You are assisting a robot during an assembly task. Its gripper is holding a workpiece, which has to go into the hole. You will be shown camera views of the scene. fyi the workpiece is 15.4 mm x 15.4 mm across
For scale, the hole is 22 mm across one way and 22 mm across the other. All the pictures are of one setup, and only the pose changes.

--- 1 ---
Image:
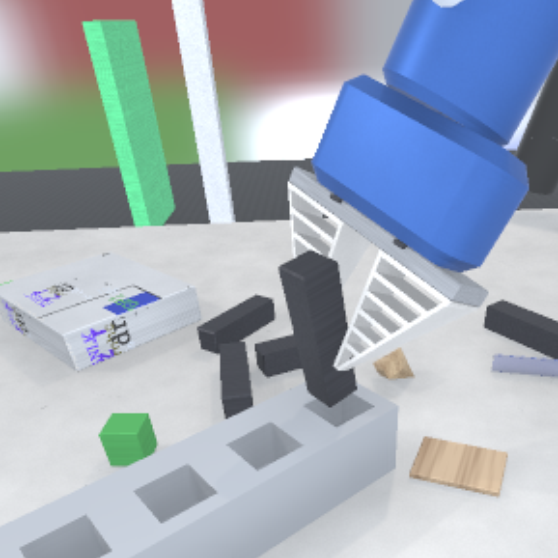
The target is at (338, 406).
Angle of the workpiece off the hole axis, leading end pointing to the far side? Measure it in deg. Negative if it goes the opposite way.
8

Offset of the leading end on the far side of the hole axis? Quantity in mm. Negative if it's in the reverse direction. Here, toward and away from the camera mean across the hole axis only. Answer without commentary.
6.7

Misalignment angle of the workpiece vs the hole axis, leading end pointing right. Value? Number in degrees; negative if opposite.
7
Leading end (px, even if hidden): (332, 392)
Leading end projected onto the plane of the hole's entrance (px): (333, 397)

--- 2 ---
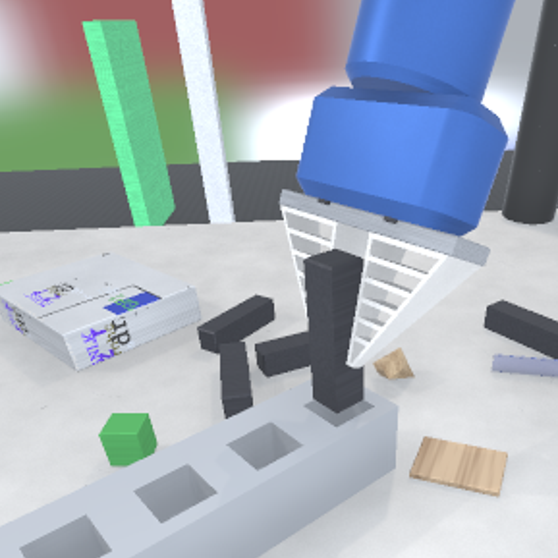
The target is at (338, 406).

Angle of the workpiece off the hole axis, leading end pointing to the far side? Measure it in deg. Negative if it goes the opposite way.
0

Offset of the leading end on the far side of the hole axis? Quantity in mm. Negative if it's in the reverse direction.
0.0

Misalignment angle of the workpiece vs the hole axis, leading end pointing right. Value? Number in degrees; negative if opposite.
0
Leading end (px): (338, 400)
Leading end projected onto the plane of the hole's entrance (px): (338, 406)

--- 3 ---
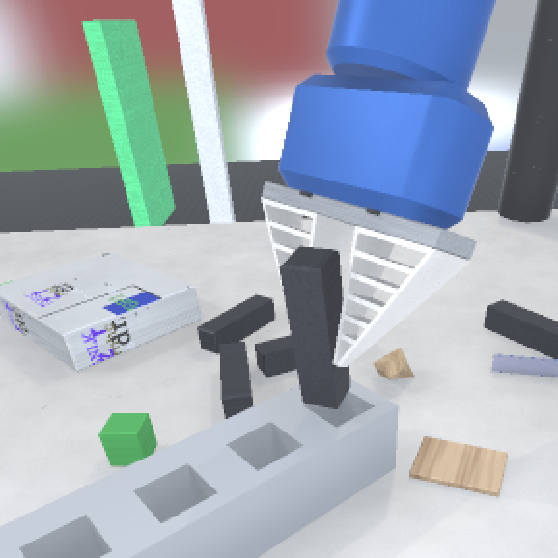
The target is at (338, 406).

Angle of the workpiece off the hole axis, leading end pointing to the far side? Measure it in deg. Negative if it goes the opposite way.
6

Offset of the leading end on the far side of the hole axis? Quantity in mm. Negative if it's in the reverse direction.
-2.4

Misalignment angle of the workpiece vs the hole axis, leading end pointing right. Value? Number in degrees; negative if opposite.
3
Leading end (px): (327, 396)
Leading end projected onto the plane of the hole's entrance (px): (328, 409)

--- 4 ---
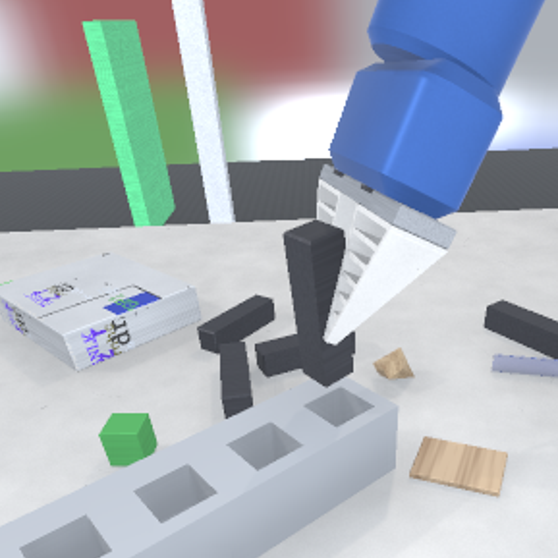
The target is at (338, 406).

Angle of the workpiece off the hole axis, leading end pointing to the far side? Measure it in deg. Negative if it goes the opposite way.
5

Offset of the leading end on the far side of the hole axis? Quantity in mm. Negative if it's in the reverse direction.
6.7

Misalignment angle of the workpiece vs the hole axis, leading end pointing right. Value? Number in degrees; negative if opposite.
3
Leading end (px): (328, 374)
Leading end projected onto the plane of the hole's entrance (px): (329, 397)

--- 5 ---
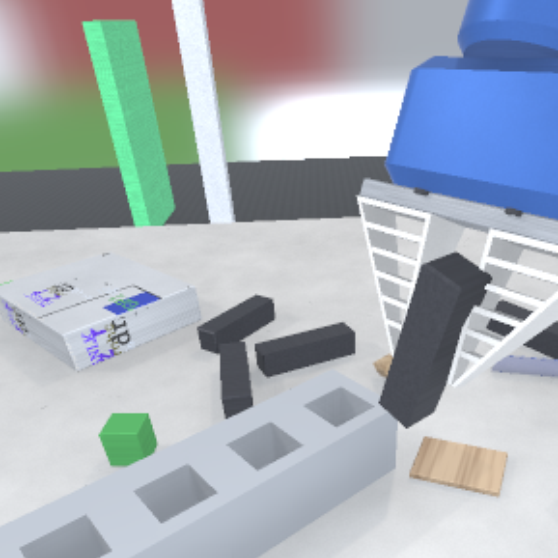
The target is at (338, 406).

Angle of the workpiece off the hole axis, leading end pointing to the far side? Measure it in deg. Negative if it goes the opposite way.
11

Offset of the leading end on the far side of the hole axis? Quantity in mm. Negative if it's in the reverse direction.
-20.1

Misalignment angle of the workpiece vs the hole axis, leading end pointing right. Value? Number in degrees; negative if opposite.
-11
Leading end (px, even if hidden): (405, 409)
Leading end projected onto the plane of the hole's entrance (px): (404, 434)

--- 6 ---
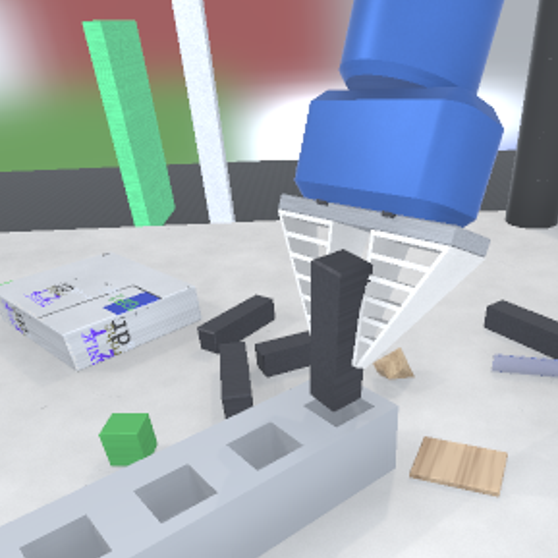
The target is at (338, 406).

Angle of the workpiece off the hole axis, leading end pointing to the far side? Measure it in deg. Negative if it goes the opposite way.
6

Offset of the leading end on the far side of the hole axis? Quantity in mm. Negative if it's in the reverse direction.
1.5

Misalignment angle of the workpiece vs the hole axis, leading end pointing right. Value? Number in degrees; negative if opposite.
-4
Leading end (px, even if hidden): (335, 397)
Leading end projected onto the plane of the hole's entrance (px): (335, 404)
